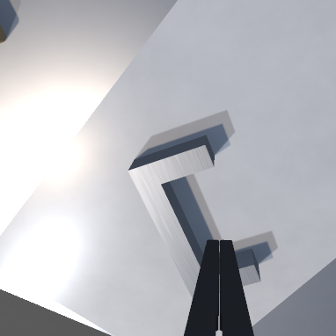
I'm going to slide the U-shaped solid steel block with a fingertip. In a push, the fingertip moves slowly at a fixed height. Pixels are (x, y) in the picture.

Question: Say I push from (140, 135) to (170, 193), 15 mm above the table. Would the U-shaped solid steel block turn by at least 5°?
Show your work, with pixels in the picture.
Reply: In the picture, it goes mostly down.
The center of mass is at (188, 225).
The push's line passes through the center of mass.
Pushing down, through the center of mass, slides it with almost no turn.
Answer: No
